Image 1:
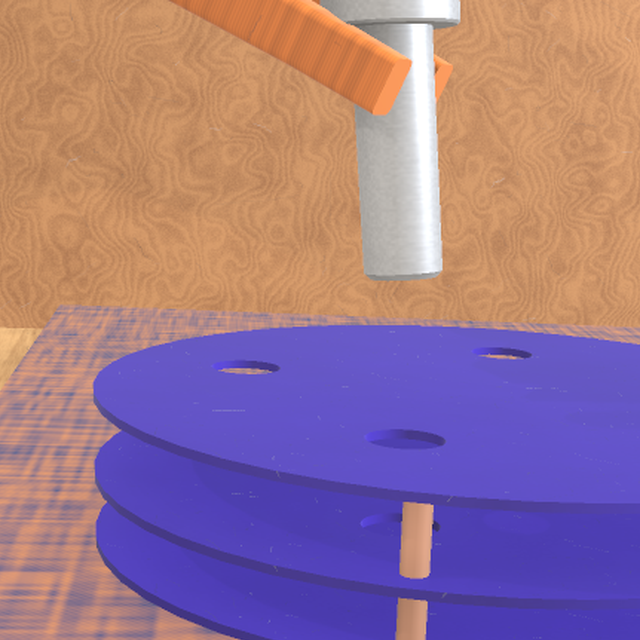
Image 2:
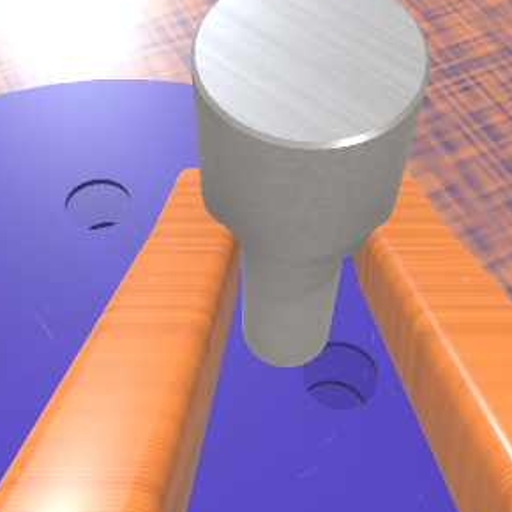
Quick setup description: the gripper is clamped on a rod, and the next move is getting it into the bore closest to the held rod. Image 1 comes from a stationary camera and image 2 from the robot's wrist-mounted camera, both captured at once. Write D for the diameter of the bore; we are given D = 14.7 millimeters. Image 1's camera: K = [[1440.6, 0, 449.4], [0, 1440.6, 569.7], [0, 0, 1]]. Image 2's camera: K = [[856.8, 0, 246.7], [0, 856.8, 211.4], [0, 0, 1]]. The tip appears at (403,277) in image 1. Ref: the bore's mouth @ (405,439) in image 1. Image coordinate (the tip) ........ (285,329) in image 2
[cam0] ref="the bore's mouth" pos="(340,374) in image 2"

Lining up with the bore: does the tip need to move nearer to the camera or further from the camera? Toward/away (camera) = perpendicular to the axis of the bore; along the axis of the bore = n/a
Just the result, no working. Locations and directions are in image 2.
further
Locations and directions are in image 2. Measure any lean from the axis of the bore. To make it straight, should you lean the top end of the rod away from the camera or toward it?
away
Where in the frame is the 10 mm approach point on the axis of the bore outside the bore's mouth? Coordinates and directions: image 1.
(408,384)
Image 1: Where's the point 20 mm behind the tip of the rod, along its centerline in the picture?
(397,163)
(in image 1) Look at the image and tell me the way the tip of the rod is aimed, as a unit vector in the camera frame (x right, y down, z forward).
[0.04, 0.96, 0.28]
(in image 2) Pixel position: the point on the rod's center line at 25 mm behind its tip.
(292,254)
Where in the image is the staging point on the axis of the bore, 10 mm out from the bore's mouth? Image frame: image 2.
(345,348)
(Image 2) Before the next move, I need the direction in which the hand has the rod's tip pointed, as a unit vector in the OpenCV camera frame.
[0.00, 0.54, 0.84]
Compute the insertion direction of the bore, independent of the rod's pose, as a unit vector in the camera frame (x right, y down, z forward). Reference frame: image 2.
[-0.01, 0.63, 0.78]
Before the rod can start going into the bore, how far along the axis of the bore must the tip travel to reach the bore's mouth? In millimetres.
27 mm
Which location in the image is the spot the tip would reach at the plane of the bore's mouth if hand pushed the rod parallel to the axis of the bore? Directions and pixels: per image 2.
(279,403)
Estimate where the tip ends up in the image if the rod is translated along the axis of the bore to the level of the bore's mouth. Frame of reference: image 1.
(396,421)
